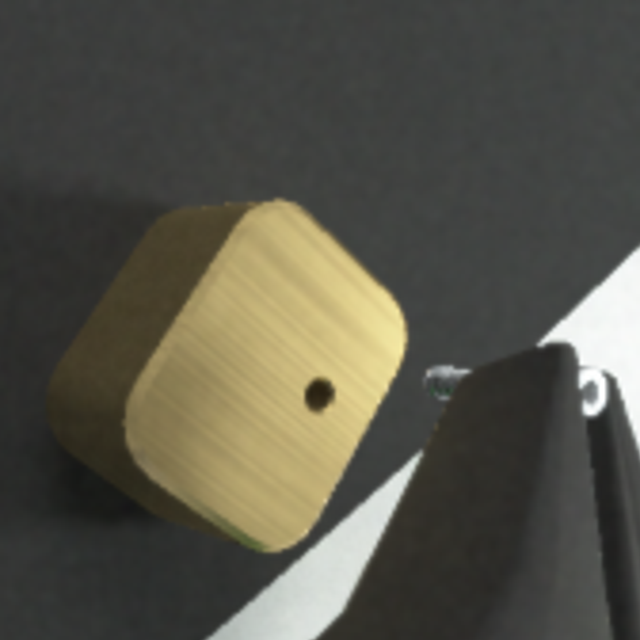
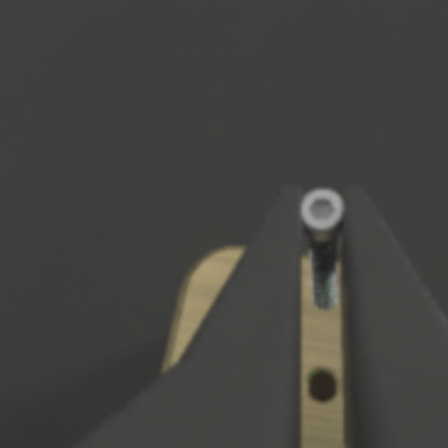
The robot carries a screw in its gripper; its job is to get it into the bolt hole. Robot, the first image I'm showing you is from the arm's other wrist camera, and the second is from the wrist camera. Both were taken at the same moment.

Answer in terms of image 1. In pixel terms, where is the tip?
(434, 381)
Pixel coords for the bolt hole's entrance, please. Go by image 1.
(319, 396)
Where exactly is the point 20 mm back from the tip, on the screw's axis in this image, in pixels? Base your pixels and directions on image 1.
(583, 391)
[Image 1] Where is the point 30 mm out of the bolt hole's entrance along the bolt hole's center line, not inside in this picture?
(516, 419)
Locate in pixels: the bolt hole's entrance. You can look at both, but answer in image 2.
(322, 384)
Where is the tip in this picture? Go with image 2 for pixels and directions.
(324, 297)
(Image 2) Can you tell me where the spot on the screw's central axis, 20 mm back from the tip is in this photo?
(321, 213)
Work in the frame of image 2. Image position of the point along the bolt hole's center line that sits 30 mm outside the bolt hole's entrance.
(325, 274)
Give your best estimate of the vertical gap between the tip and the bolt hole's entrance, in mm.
17 mm
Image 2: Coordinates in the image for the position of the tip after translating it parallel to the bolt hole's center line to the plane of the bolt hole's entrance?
(323, 358)
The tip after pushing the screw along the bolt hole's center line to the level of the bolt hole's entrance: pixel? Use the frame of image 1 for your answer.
(330, 371)
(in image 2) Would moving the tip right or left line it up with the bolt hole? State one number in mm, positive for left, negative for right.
0
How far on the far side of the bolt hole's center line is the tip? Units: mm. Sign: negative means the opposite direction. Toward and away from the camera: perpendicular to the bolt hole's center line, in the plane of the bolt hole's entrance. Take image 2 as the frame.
3
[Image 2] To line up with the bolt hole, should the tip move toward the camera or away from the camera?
toward
